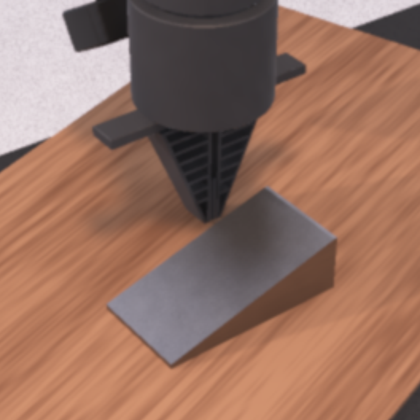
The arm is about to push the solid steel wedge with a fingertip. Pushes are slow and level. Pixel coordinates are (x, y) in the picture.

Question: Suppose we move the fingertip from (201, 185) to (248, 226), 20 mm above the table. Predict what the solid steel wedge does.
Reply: It slides, and turns clockwise by about 10° (seen from above).
